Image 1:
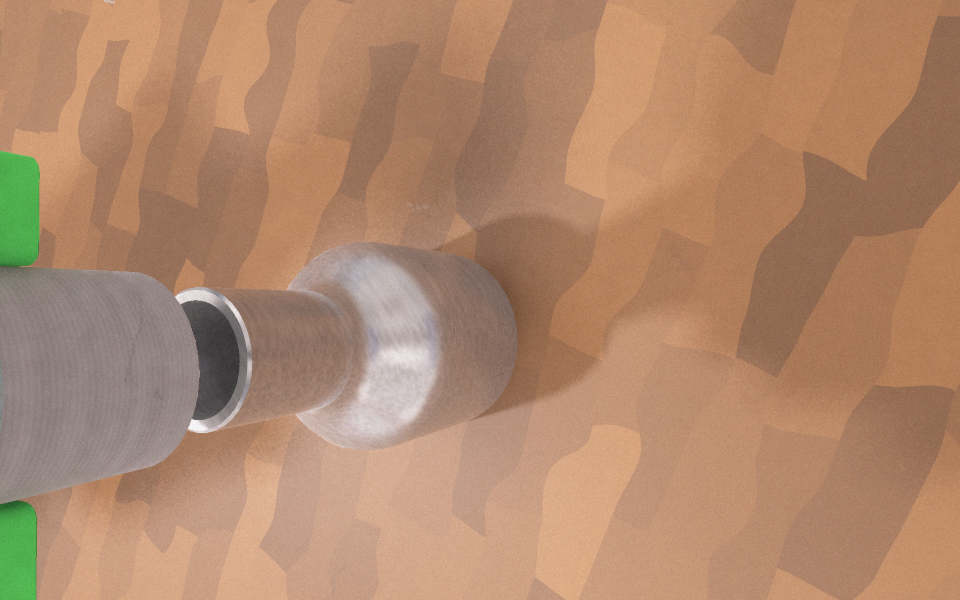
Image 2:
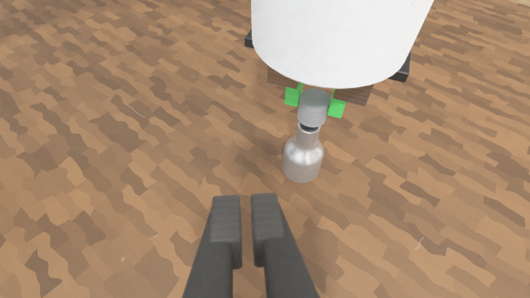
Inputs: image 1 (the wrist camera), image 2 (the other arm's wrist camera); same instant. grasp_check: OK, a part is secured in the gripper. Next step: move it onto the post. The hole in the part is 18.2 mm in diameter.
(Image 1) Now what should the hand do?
It's lined up and straight, so push it straight on.
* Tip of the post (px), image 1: [195, 360]
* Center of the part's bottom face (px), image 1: [131, 369]
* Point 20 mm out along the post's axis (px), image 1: [11, 376]
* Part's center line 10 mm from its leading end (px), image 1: [32, 379]
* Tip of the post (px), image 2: [309, 124]
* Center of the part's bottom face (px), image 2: [311, 117]
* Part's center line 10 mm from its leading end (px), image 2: [313, 107]
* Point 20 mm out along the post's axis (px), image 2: [313, 105]
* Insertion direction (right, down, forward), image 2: [-0.02, 0.61, 0.79]
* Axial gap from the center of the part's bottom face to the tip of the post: 8 mm
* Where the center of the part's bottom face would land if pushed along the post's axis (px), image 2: [309, 124]
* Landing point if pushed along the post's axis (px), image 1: [195, 363]
